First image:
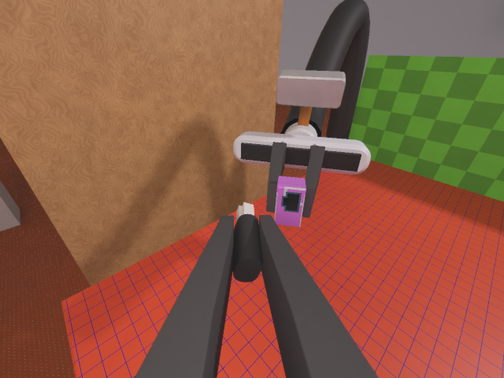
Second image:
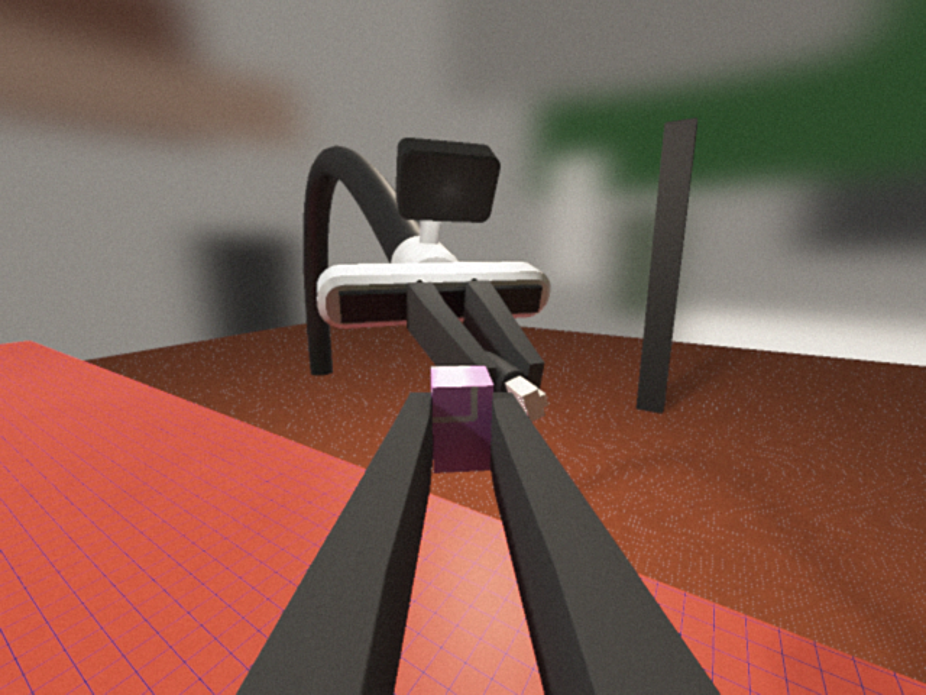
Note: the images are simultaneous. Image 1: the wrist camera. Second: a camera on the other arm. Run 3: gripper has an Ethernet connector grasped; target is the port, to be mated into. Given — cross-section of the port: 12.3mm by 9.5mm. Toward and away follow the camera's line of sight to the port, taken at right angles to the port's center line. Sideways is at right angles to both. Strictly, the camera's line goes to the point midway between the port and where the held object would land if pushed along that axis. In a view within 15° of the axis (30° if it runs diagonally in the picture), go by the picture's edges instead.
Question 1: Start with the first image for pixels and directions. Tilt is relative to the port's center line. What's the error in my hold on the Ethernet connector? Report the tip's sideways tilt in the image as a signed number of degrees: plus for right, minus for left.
-12°
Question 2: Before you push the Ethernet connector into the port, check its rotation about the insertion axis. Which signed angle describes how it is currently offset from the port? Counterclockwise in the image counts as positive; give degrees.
-19°
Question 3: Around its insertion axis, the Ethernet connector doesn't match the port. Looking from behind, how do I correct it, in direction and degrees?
Counter-clockwise by 19°
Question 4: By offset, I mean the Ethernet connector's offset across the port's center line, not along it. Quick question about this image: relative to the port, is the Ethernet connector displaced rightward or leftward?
It's displaced leftward.
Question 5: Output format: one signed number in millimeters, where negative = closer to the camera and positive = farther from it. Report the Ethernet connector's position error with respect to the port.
10.4
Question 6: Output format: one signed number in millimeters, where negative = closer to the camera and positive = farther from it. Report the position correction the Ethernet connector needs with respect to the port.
-10.4
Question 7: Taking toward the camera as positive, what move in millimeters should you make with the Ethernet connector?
10.4 mm
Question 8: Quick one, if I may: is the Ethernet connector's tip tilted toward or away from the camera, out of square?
Toward
